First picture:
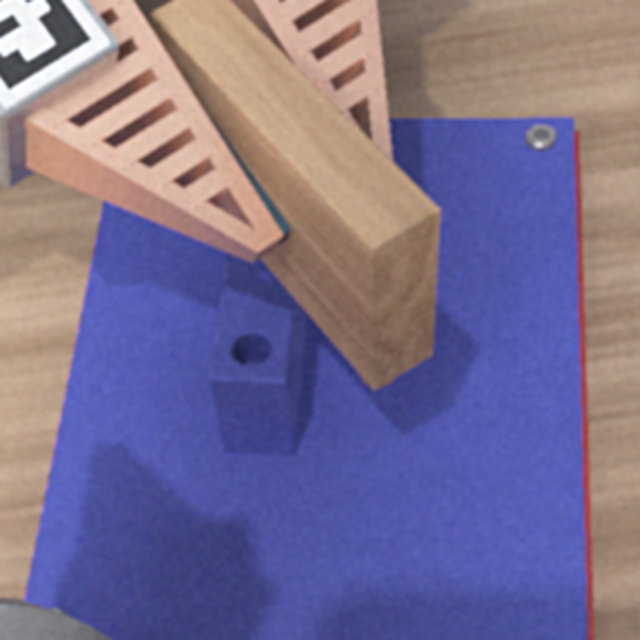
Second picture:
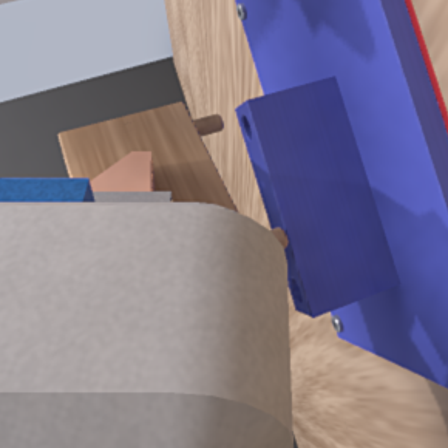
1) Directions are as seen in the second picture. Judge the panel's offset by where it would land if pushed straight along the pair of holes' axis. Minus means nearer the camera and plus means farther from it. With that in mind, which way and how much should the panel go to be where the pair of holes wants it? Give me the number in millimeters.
-6 mm
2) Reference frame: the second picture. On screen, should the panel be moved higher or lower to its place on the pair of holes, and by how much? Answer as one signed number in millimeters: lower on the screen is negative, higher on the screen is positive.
-9 mm
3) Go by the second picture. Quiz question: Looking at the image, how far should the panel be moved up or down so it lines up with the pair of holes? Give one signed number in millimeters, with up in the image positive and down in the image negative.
-9 mm
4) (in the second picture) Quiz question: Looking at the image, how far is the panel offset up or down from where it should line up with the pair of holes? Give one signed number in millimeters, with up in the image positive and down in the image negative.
+9 mm
